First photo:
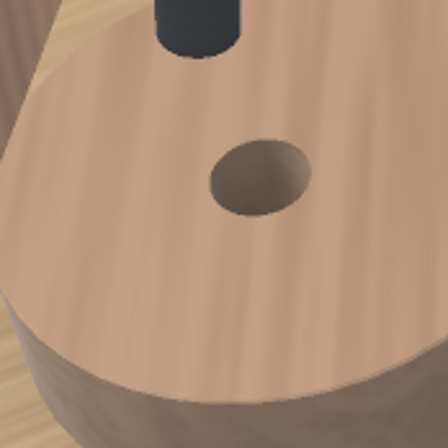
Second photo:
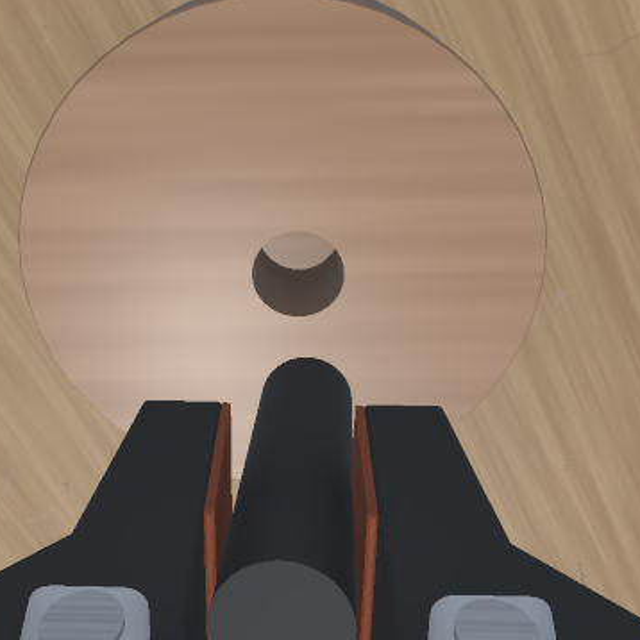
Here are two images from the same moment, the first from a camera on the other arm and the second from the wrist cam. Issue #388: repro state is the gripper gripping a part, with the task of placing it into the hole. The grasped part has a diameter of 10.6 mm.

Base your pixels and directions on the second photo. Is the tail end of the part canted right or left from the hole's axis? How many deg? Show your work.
Tip at x=306, y=399
30 mm back along its center line: x=289, y=555
If it were straight, that would be at x=308, y=597
The difference has a component of 19.3 px left
At about 12.23 px/mm, that's 19.3 / 12.23 = 1.6 mm
Its tail end leans asin(1.6 / 30) = 3° that way, so its tip points right
Final answer: Left, 3 degrees
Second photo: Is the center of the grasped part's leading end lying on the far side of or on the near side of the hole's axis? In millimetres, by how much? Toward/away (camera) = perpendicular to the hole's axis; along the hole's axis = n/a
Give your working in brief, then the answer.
The second photo: tip at x=306, y=399, hole at x=298, y=274
The first photo: tip at x=198, y=30, hole at x=260, y=177
Let g be the gap along the axis, d the offset away from the second photo's camera, and s the offset to the right in the second photo
s ≈ 1.1 mm
In the second photo it looks 14.6 mm out along the axis: 0.4 g + 0.92 d - 0.01 s = 14.6
In the first photo it looks 19.7 mm out along the axis: 0.68 g + 0.19 d - 0.71 s = 19.7
Solving: g = 29.2 mm, d = 3.2 mm
Final answer: Far side, 3.2 mm
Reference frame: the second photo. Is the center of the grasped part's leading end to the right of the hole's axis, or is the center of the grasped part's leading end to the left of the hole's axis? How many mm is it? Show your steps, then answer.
Tip at x=306, y=399, hole at x=298, y=274
Gap along the axis ≈ 29.2 mm
Pushed straight in, it lands at x=305, y=294
Its miss has a component of 7.3 px right
Scale that way ≈ 6.66 px/mm
Offset = 7.3 / 6.66 = 1.1 mm
Final answer: Right, 1.1 mm
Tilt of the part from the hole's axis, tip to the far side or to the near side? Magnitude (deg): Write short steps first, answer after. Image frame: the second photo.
Tip at x=306, y=399
30 mm back along its center line: x=289, y=555
If it were straight, that would be at x=308, y=597
The difference has a component of 38.3 px to the near side
At about 9.72 px/mm, that's 38.3 / 9.72 = 3.9 mm
Its tail end leans asin(3.9 / 30) = 7° that way, so its tip points to the far side
Final answer: Far side, 7 degrees
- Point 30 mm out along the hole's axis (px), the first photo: x=224, y=18
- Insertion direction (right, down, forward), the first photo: [0.07, 0.74, 0.67]
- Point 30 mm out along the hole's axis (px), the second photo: x=297, y=378
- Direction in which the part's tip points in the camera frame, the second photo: [0.07, -0.21, 0.98]
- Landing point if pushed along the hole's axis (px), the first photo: x=235, y=184
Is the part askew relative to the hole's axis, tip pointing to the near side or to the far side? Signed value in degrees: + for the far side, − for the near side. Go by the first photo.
-1
